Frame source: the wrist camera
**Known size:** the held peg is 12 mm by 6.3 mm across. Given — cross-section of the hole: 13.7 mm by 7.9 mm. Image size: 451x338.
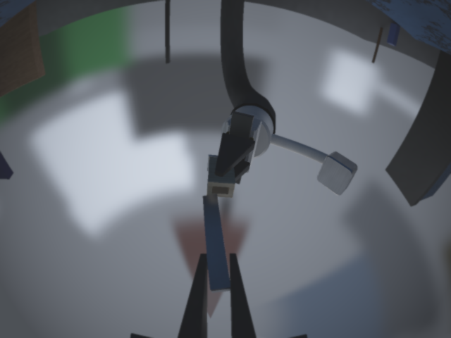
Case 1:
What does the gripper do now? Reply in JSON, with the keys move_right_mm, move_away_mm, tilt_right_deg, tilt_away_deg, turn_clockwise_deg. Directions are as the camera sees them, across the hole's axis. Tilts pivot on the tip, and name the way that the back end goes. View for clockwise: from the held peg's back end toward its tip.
{"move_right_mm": 8.3, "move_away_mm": -7.2, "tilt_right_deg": -6, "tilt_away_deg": 0, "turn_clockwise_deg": 11}
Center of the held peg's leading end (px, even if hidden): (210, 196)
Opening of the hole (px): (220, 190)
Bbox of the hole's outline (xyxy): [211, 186, 229, 194]
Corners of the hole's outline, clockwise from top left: (212, 186), (229, 187), (228, 194), (211, 193)
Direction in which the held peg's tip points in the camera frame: [-0.13, -0.60, 0.79]
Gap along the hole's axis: 0.8 mm
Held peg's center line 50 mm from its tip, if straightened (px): (207, 250)
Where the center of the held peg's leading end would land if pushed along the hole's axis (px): (210, 196)
